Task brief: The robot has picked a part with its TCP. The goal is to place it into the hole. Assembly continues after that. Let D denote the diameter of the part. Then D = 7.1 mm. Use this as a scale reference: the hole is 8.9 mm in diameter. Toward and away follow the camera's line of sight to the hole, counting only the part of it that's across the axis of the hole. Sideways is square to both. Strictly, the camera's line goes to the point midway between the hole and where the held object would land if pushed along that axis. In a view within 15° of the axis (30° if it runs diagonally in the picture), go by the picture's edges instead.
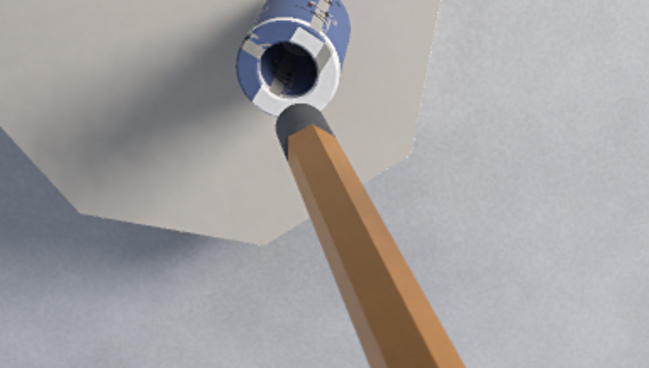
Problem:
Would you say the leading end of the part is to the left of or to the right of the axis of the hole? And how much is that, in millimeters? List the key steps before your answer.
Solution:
Leading end at [300, 126], hole at [287, 71]
Gap along the axis ≈ 17.9 mm
Pushed straight in, it lands at [312, 88]
Its miss has a component of 29.2 px right
Scale that way ≈ 6.69 px/mm
Offset = 29.2 / 6.69 = 4.4 mm
Answer: 4.4 mm right
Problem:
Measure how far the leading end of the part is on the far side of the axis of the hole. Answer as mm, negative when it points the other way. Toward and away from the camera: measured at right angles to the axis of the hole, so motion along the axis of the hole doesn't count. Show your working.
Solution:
Leading end at [300, 126], hole at [287, 71]
Gap along the axis ≈ 17.9 mm
Pushed straight in, it lands at [312, 88]
Its miss has a component of 7.1 px to the far side
Scale that way ≈ 6.18 px/mm
Offset = 7.1 / 6.18 = 1.1 mm
Answer: 1.1
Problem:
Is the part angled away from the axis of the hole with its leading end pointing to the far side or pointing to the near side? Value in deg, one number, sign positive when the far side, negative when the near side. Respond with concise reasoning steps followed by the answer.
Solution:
Leading end at [300, 126]
50 mm back along its center line: [360, 250]
If it were straight, that would be at [250, 283]
The difference has a component of 61.6 px to the near side
At about 8.71 px/mm, that's 61.6 / 8.71 = 7.1 mm
Its tail end leans asin(7.1 / 50) = 8° that way, so its leading end points to the far side
Answer: 8
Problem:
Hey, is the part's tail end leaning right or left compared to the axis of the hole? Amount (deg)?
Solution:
11 degrees right
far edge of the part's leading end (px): [294, 142]
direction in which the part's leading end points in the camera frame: [-0.32, -0.40, 0.86]
